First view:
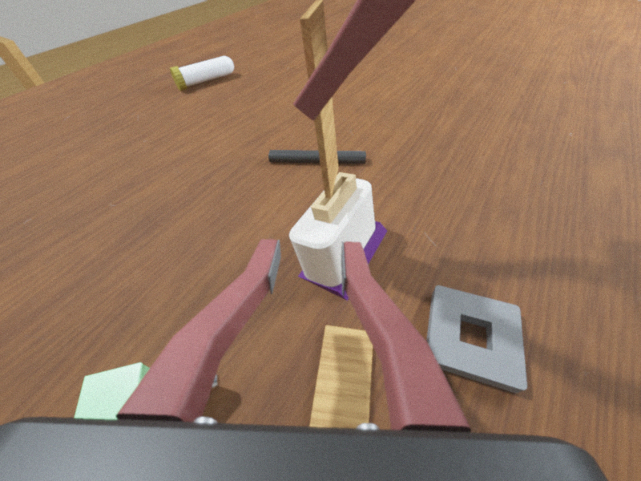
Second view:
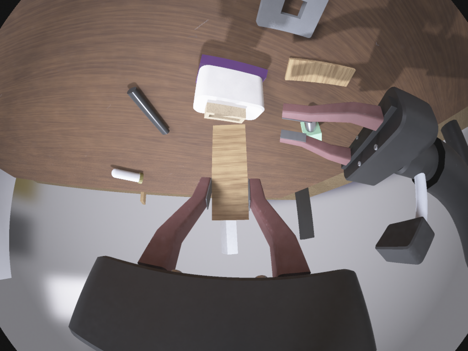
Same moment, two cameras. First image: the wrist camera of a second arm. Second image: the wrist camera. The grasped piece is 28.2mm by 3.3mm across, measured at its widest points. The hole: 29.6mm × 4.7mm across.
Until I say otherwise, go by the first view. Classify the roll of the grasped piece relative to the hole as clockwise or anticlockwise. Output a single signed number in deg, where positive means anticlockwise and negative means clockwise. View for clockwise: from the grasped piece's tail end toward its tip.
20
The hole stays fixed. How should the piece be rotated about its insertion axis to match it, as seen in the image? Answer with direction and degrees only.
clockwise 20 degrees
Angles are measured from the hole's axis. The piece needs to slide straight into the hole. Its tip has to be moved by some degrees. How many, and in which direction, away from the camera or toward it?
3 degrees, toward the camera.
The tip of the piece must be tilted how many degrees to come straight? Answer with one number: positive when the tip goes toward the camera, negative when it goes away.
+3°
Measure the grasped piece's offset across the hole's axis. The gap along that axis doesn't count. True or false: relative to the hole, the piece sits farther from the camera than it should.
False
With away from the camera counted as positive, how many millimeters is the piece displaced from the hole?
-4.2 mm
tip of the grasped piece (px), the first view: (332, 182)
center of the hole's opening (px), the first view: (333, 190)
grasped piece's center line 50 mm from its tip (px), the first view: (322, 94)
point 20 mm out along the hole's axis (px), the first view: (327, 161)
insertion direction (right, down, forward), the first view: [0.20, 0.69, 0.69]
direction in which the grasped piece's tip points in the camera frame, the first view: [0.12, 0.66, 0.74]
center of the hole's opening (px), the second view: (224, 117)
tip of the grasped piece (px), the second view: (229, 125)
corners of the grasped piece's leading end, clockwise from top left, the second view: (213, 125), (245, 124), (244, 126), (213, 127)
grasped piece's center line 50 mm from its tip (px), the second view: (229, 180)
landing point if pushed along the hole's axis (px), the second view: (229, 117)
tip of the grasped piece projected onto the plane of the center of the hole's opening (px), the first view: (334, 194)
